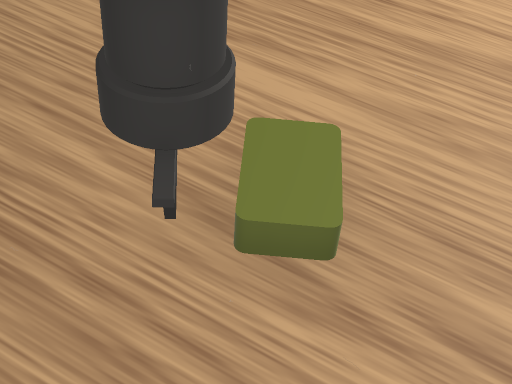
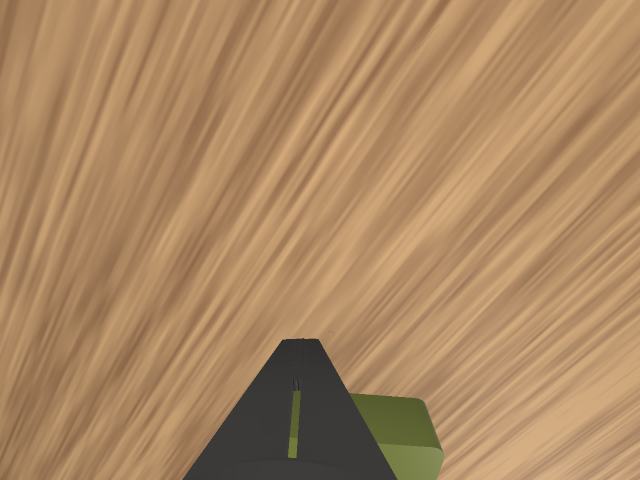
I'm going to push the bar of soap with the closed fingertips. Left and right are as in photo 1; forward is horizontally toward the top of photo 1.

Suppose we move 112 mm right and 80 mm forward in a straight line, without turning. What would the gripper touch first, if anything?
The bar of soap
